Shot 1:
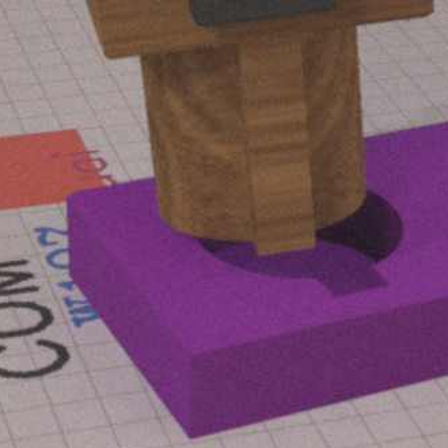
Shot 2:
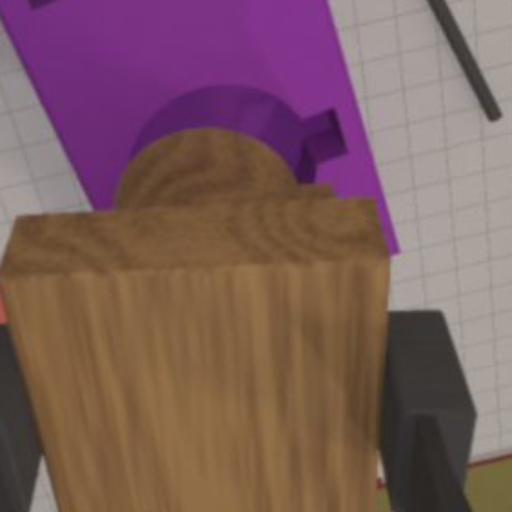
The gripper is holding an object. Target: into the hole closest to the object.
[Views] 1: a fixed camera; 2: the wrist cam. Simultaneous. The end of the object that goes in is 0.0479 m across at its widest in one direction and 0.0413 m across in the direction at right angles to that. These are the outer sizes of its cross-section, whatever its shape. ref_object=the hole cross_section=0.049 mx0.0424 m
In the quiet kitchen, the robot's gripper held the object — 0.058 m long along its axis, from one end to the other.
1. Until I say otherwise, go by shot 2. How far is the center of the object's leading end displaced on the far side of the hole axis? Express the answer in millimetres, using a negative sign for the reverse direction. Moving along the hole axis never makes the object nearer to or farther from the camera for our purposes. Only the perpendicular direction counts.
+5.6
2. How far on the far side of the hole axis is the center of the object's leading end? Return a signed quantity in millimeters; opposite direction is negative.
+5.6
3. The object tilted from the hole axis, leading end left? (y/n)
no
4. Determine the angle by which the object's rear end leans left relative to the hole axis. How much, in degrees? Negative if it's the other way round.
+8
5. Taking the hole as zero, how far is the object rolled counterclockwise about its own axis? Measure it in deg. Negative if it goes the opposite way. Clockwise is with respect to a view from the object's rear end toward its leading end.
-15
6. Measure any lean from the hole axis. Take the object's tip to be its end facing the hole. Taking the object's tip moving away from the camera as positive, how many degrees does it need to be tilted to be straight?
4°
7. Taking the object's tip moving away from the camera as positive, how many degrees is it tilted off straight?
-4°
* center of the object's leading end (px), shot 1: (261, 198)
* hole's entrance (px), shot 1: (296, 223)
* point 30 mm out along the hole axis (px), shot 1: (304, 81)
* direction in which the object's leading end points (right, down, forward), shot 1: [0.08, 0.85, 0.51]
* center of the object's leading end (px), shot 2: (207, 210)
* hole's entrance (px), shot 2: (222, 175)
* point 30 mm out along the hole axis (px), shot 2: (243, 243)
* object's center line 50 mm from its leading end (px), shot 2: (204, 373)
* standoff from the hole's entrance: 3.5 mm
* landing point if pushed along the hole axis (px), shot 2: (205, 202)
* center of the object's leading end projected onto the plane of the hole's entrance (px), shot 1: (261, 214)
